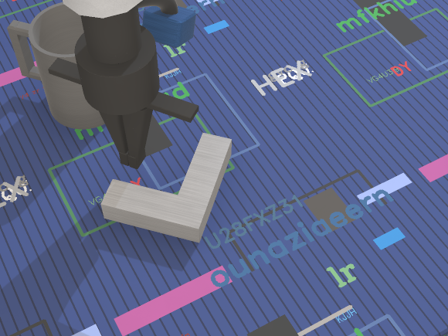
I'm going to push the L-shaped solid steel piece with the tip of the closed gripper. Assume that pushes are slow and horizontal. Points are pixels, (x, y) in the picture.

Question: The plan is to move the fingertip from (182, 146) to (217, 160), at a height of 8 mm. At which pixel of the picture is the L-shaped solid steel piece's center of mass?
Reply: (178, 193)

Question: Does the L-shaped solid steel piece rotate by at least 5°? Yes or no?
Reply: Yes
